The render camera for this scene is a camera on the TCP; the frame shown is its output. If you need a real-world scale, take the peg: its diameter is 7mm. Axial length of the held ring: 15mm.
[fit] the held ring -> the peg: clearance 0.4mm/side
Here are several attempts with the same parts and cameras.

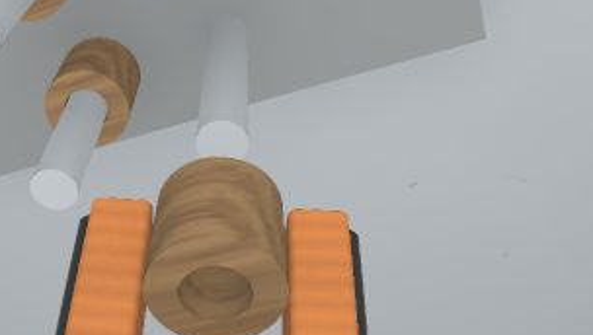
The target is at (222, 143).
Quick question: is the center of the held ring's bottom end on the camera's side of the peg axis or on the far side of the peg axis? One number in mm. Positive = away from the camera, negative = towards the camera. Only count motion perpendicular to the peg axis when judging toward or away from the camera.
1.9

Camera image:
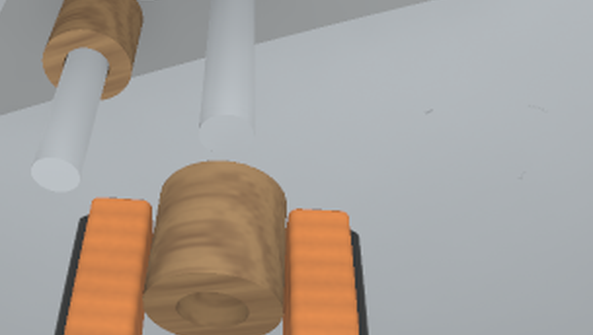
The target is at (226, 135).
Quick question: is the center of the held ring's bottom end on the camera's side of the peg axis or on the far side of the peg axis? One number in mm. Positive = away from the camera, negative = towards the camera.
1.7

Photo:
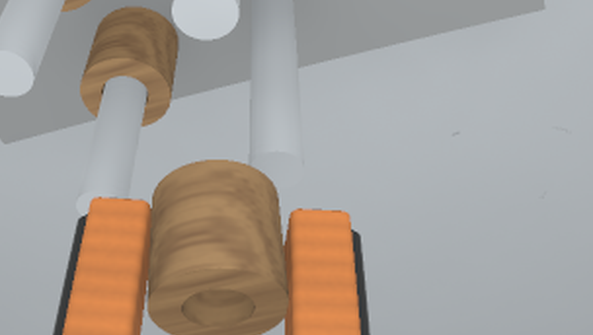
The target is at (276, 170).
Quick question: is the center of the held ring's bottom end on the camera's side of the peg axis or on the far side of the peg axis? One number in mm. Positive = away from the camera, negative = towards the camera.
-1.6

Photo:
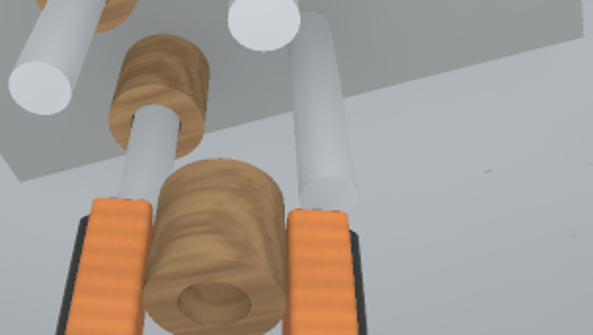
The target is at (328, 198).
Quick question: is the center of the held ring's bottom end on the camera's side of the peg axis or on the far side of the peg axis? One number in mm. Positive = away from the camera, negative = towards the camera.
0.2

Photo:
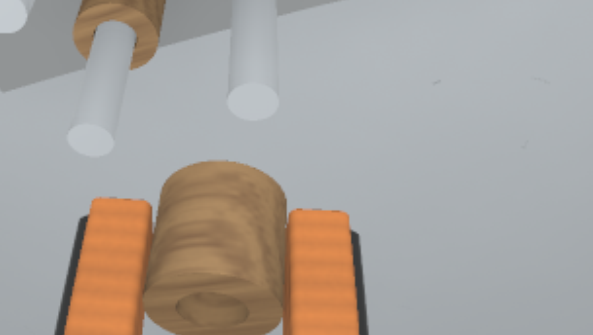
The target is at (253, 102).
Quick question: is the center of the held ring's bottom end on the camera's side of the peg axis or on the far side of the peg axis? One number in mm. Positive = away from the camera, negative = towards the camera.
-0.4

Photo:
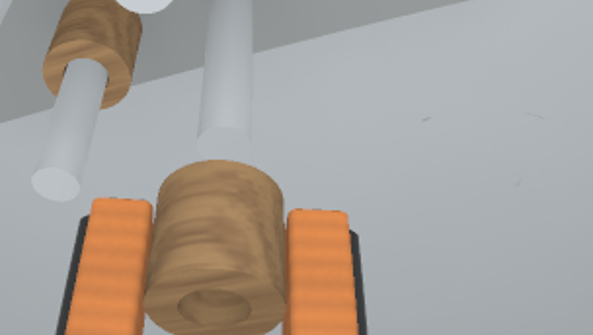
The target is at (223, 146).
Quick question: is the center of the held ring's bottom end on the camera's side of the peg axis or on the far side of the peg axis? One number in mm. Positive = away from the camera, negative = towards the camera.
0.0

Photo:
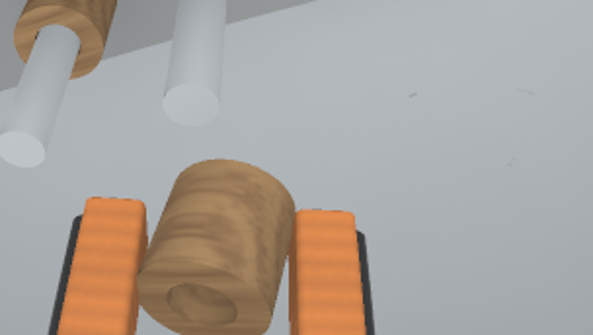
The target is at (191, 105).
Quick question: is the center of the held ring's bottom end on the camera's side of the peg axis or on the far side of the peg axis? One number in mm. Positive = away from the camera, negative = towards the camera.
6.0

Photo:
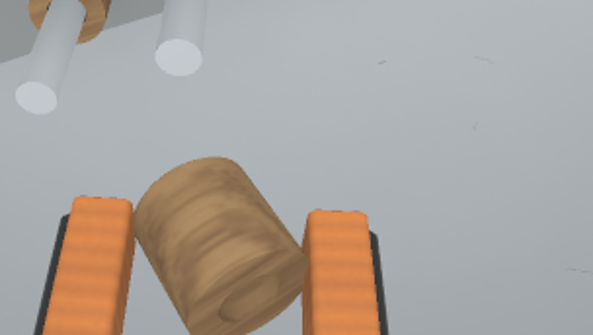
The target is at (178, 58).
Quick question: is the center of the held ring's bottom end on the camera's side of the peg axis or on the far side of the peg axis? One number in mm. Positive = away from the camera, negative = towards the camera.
-1.4
